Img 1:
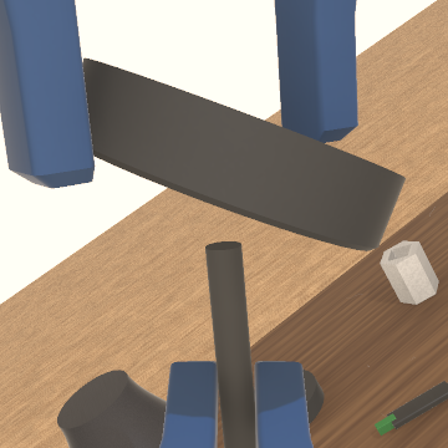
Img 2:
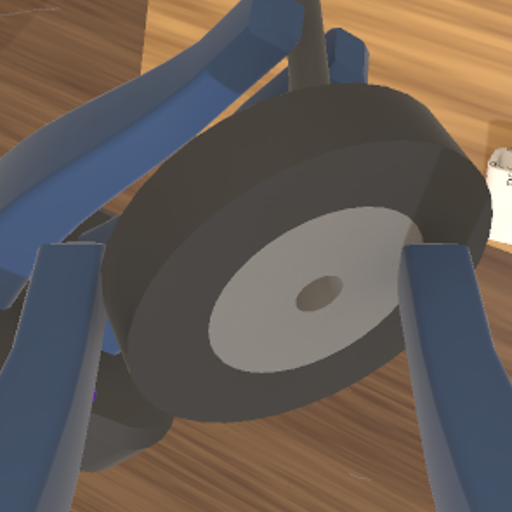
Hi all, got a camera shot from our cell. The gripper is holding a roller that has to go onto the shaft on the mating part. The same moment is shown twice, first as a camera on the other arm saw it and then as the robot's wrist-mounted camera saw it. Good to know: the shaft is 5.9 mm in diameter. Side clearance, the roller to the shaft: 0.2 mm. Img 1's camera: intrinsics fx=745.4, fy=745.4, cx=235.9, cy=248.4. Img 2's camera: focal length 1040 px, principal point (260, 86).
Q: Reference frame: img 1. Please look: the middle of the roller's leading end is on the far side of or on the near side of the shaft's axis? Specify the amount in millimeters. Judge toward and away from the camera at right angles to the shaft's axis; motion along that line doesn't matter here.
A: near side, 9 mm

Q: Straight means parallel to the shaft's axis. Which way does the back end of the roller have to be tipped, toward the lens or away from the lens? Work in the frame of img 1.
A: Toward the lens

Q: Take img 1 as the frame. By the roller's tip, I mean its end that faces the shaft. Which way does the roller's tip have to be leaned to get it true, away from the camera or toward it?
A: Away

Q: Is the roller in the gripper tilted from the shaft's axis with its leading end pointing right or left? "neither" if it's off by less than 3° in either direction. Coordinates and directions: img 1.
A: left

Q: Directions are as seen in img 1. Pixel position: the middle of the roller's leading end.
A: (219, 191)

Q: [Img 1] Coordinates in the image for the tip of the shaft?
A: (223, 245)

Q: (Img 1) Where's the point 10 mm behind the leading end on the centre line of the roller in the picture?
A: (243, 126)

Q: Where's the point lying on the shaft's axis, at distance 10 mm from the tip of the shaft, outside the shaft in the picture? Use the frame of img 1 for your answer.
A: (217, 183)

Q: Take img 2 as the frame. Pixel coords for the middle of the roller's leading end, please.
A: (281, 229)

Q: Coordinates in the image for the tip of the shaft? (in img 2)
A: (314, 136)

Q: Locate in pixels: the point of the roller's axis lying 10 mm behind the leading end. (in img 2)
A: (315, 287)

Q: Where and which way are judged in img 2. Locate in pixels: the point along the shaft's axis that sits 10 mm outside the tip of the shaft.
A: (317, 182)

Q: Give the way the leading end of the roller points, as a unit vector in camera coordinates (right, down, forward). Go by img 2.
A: [-0.40, -0.61, 0.68]

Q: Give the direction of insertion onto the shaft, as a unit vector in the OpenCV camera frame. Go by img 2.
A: [0.00, -0.52, 0.86]

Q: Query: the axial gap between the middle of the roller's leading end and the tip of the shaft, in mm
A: 10 mm

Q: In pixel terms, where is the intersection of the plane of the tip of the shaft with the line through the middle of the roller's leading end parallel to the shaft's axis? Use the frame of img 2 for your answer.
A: (279, 181)

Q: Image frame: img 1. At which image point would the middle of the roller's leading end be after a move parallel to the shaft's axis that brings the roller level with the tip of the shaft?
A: (225, 258)

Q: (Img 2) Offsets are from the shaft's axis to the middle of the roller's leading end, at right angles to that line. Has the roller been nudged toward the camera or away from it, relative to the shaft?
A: Away from it

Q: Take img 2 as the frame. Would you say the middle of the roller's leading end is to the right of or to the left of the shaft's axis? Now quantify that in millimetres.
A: left, 5 mm

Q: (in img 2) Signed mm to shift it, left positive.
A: -5 mm
